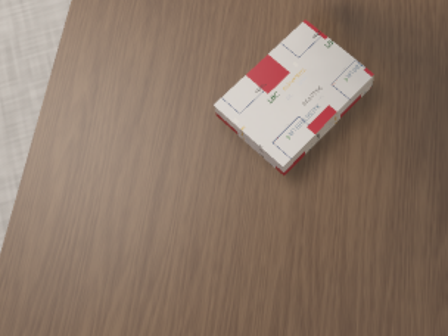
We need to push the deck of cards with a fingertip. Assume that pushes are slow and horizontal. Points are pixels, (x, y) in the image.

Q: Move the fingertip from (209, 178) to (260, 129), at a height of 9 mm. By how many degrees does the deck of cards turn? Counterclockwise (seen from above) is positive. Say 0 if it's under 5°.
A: 0
